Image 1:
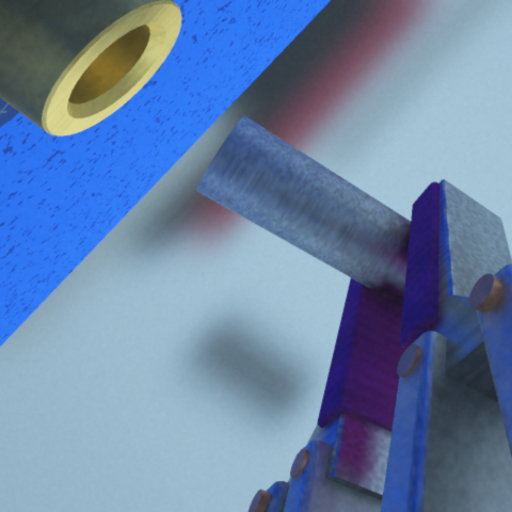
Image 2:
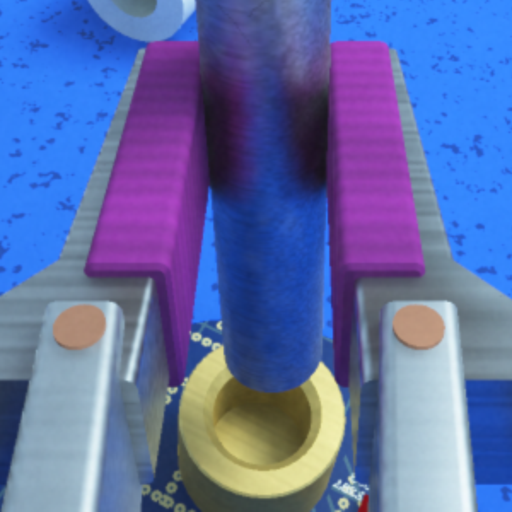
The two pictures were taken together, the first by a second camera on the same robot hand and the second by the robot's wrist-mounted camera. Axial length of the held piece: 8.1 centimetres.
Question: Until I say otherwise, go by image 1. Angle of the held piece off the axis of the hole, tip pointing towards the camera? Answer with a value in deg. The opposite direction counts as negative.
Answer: 3
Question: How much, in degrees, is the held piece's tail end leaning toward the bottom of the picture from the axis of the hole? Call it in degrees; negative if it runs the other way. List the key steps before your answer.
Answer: Tip at [220, 153]
30 mm back along its center line: [357, 234]
If it were straight, that would be at [344, 255]
The difference has a component of 24.4 px toward the top of the picture
At about 4.92 px/mm, that's 24.4 / 4.92 = 5.0 mm
Its tail end leans asin(5.0 / 30) = 10° that way, so its tip points toward the bottom of the picture
Answer: -10
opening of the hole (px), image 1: [119, 71]
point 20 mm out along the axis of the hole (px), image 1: [215, 151]
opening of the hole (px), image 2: [263, 410]
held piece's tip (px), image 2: [273, 349]
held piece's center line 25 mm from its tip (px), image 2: [270, 244]
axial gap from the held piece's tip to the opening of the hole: 20.8 mm
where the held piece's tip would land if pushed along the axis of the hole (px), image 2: [263, 407]
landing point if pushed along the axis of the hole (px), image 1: [121, 70]
